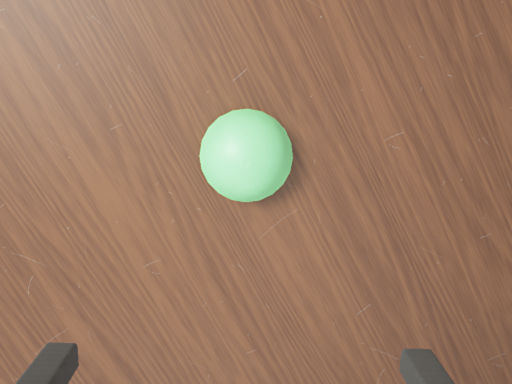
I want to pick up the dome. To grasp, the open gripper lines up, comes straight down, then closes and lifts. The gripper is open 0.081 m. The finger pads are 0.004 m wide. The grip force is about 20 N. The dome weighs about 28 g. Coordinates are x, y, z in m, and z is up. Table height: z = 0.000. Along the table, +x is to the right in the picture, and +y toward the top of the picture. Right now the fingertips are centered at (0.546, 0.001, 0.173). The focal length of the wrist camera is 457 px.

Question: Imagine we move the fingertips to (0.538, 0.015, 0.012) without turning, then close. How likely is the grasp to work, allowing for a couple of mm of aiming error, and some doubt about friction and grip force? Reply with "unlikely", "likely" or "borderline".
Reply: borderline
